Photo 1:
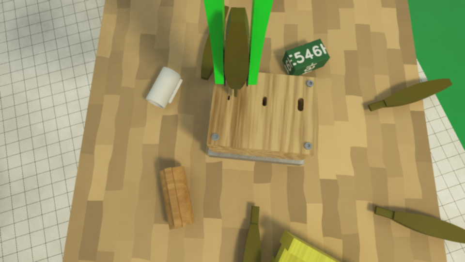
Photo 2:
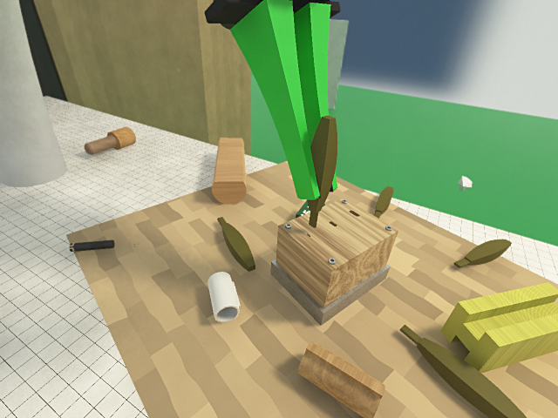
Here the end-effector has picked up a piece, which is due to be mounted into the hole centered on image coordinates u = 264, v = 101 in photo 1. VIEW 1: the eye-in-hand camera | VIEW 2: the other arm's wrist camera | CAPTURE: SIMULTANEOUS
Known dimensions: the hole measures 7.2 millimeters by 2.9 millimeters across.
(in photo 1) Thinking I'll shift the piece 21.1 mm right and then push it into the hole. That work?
Not yet. Roll the piece 4° clockwise, as seen from its rear end. Then make that move, and push it straight in.

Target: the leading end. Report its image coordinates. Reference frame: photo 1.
(235, 92)

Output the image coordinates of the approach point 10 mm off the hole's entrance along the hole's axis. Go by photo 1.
(266, 96)

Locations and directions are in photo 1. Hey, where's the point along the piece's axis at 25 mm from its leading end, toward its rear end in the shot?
(236, 77)

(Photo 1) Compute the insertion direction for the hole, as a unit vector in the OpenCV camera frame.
[0.00, 0.22, 0.98]

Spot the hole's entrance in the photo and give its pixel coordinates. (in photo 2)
(332, 223)

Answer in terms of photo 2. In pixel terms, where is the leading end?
(312, 225)

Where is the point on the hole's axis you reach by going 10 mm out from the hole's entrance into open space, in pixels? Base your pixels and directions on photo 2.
(334, 213)

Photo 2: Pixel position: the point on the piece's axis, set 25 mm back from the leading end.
(316, 196)

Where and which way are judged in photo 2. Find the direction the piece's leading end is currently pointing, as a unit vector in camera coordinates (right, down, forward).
[-0.06, 0.83, 0.56]

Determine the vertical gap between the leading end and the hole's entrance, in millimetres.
5.6

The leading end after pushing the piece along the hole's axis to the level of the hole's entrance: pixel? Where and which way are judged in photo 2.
(311, 231)

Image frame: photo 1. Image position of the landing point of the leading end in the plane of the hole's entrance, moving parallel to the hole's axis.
(235, 95)
